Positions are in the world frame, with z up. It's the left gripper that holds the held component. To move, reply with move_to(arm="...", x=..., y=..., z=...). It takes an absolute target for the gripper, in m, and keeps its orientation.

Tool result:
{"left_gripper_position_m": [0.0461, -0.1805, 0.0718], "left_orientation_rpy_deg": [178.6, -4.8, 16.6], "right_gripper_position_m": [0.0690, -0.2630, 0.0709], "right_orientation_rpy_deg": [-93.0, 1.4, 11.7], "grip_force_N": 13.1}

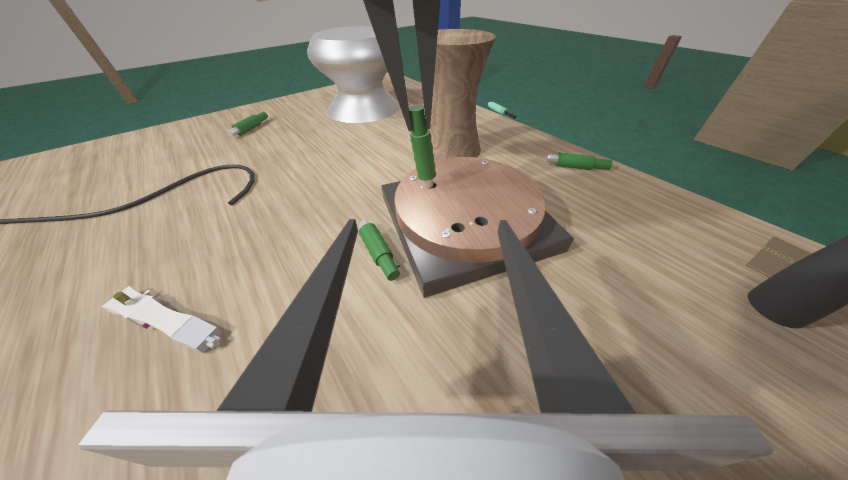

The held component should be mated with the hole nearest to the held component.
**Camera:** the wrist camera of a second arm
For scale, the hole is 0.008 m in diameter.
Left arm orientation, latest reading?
[178.6, -4.8, 16.6]

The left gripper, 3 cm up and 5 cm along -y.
move_to(arm="left", x=0.0461, y=-0.2305, z=0.1018)
